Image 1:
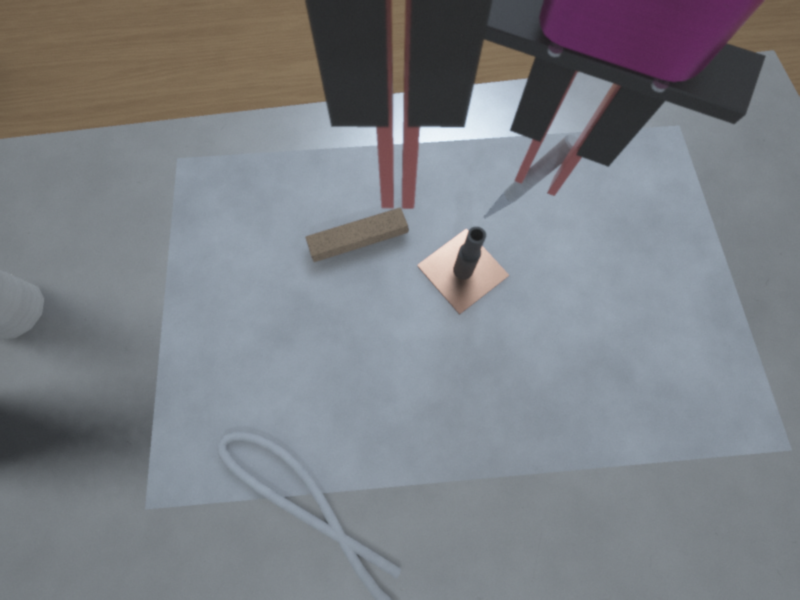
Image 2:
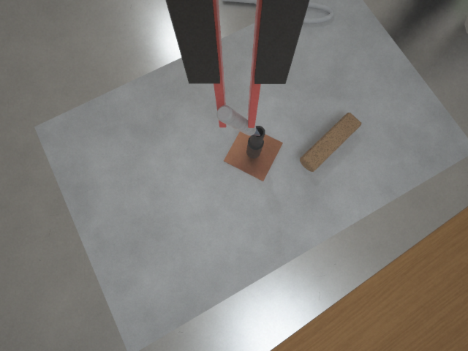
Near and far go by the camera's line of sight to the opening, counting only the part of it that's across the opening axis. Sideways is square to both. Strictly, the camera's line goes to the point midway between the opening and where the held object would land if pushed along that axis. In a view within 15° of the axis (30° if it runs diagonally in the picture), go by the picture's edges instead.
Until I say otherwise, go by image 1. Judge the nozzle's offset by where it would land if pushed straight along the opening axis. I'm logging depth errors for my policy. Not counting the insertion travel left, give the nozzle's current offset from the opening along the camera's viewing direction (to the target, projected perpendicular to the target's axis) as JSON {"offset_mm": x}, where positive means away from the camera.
{"offset_mm": 7.2}
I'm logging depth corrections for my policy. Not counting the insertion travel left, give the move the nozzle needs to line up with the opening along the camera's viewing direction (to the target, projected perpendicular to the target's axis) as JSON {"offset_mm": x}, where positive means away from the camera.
{"offset_mm": -7.2}
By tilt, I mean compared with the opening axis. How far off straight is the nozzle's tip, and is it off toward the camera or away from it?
11°, toward the camera
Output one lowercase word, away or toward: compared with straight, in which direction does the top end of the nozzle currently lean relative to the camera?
away
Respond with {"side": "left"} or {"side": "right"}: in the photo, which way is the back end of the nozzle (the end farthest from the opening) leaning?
{"side": "right"}
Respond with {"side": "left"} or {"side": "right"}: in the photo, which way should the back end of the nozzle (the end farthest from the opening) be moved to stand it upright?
{"side": "left"}
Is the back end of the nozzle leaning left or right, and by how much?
Right, 20°
